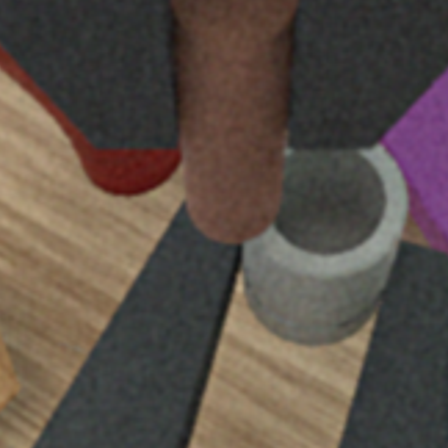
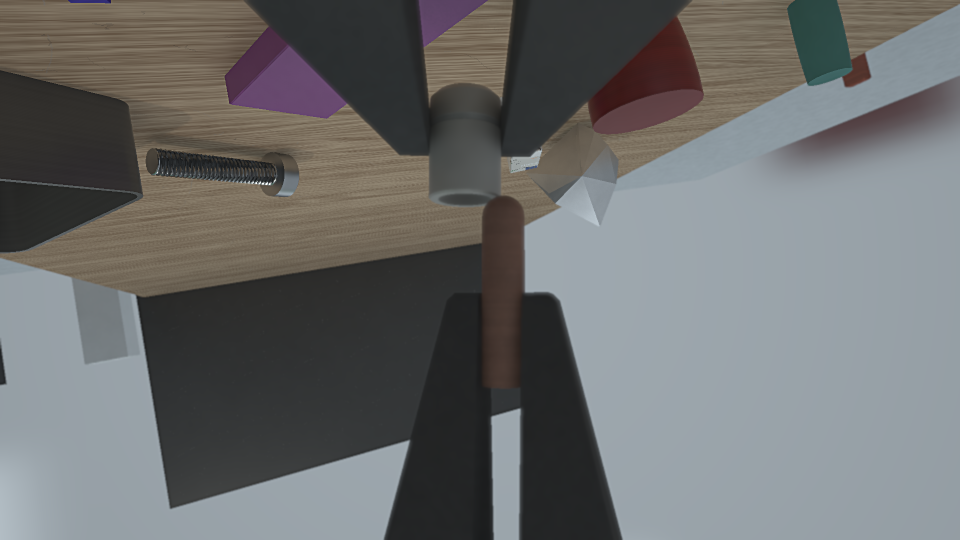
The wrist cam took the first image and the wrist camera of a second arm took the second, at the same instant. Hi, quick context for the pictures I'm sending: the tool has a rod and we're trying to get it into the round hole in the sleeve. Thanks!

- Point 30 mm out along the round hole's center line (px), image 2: (464, 335)
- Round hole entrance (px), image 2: (464, 199)
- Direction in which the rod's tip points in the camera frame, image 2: [0.00, -1.00, 0.09]
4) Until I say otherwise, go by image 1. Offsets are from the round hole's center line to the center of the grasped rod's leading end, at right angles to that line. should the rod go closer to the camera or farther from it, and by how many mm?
farther from the camera, 2.5 mm
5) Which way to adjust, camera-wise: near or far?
Far.
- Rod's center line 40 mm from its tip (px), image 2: (503, 385)
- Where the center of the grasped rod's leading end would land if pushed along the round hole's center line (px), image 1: (233, 214)
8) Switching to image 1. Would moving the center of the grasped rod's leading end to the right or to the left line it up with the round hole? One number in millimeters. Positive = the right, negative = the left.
9.0
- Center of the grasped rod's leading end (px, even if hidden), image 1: (233, 213)
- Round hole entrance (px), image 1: (326, 198)
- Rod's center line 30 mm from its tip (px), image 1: (233, 60)
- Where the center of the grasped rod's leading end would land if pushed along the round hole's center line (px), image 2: (503, 195)
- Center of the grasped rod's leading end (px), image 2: (503, 196)
